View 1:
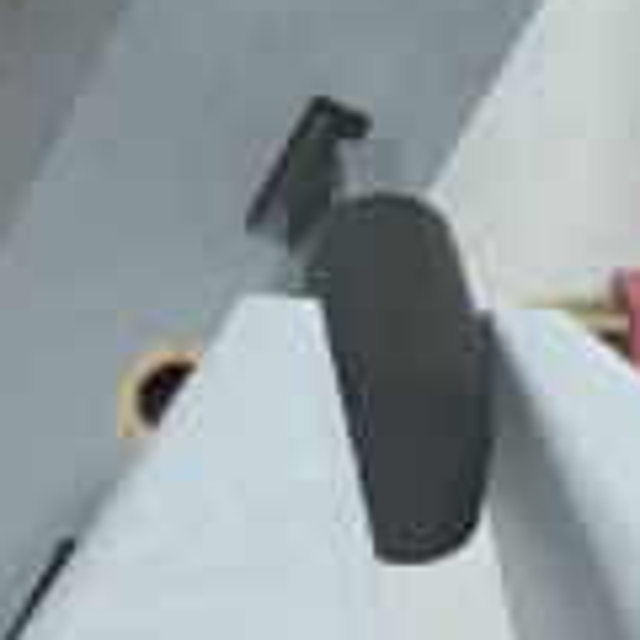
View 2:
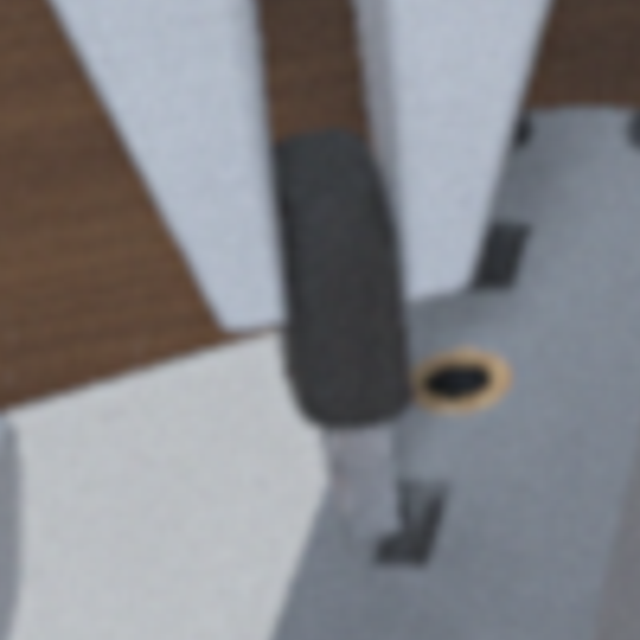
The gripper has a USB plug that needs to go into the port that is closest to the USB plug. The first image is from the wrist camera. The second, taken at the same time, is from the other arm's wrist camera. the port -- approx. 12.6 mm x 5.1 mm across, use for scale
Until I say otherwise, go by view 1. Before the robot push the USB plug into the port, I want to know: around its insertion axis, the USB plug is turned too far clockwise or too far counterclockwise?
Too far counterclockwise

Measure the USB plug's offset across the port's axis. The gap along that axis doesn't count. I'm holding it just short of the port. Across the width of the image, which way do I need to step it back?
To the left.

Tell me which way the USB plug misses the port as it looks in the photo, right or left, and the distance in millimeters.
Right, 3.0 millimeters

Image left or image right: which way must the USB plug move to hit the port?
Image left

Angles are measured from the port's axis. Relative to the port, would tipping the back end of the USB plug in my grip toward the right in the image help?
Yes

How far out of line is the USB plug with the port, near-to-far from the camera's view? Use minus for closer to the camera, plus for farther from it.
+3.4 mm

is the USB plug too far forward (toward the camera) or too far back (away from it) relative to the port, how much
too far back, 3.4 mm

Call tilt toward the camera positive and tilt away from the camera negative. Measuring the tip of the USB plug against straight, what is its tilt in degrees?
+3°

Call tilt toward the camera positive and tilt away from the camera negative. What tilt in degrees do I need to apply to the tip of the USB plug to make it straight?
-3°

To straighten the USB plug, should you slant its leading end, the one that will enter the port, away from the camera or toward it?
away
